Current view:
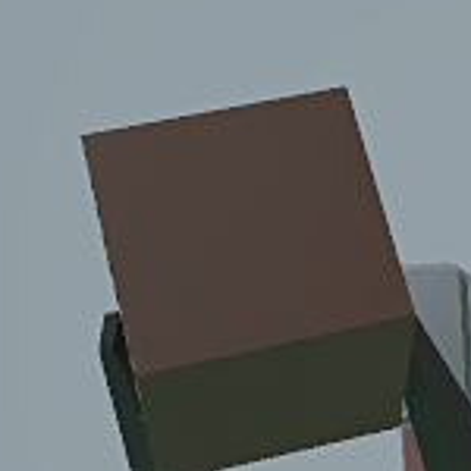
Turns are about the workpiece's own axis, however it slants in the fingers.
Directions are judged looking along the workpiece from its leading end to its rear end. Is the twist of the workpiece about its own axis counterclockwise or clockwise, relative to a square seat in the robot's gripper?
counterclockwise

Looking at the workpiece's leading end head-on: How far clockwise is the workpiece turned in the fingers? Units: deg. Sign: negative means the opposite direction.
-16

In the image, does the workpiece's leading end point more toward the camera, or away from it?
toward
